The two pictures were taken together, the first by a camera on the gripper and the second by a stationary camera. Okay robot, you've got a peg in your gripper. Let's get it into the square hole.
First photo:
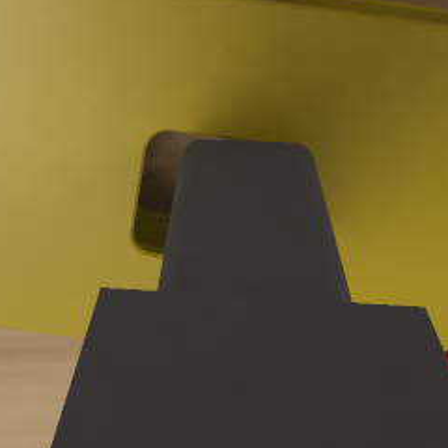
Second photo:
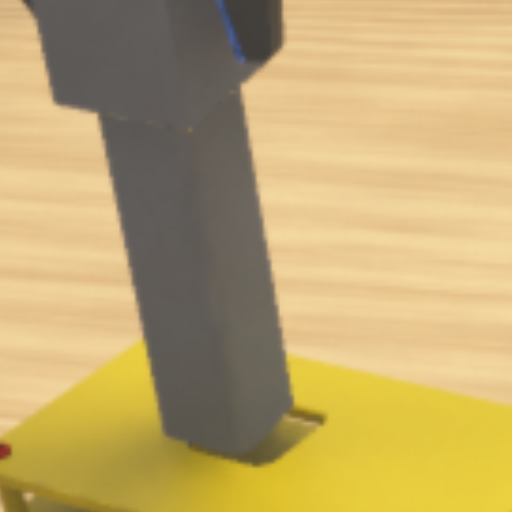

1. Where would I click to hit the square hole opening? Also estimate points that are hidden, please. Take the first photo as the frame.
(204, 200)

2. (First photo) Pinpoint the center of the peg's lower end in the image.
(245, 204)

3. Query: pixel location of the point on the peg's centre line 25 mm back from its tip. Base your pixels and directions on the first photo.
(246, 257)

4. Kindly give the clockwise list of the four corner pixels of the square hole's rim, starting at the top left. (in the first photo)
(149, 128), (281, 147), (258, 268), (130, 251)

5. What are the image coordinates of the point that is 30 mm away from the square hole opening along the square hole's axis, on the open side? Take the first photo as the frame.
(219, 275)

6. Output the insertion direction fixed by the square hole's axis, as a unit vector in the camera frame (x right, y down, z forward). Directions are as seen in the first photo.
[0.05, -0.28, 0.96]

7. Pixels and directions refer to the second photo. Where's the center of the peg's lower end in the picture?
(228, 416)

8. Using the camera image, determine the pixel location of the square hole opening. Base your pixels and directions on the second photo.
(258, 430)

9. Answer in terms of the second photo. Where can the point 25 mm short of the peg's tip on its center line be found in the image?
(209, 313)

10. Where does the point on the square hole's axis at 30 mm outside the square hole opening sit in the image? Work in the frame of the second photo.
(228, 300)

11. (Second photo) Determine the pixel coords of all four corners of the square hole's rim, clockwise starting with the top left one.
(183, 446), (251, 395), (332, 415), (264, 467)

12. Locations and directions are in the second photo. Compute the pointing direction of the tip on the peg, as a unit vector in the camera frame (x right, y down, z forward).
[0.06, 0.79, 0.61]

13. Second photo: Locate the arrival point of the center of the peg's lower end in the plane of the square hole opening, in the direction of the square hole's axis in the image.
(231, 427)

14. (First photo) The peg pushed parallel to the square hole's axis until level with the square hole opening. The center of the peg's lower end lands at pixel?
(243, 198)

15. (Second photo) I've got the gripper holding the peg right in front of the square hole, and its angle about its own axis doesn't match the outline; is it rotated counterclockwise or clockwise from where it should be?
It's rotated 7° counterclockwise from where it should be.

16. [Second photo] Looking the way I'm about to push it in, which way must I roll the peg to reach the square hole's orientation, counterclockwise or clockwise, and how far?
Clockwise, 7°.

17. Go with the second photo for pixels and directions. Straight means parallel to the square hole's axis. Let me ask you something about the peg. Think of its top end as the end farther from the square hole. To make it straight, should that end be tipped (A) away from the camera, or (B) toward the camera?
A

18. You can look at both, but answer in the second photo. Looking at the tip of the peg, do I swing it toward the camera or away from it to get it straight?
Toward

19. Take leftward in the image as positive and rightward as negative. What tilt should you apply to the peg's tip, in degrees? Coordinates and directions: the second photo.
-2°

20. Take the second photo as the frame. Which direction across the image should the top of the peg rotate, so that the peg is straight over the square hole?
Left

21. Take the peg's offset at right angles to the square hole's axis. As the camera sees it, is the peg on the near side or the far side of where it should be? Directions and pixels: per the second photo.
the far side

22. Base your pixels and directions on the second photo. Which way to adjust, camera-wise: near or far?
Near.

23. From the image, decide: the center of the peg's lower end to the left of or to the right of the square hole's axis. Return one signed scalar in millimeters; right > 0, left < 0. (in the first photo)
6.2
